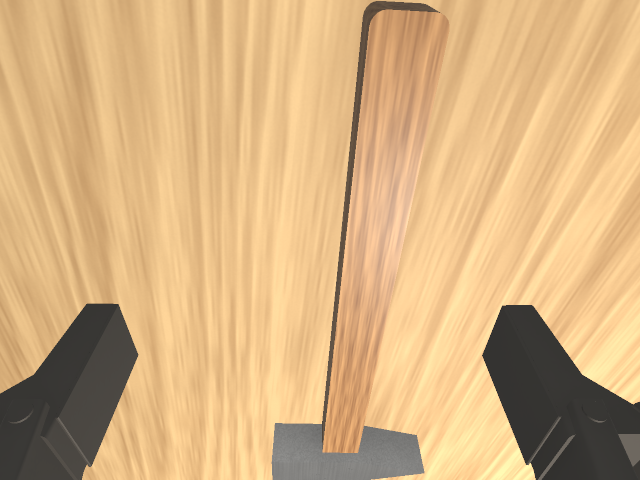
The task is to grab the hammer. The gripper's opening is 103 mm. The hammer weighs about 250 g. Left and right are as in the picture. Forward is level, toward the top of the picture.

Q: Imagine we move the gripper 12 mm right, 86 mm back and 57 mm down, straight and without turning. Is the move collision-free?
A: No
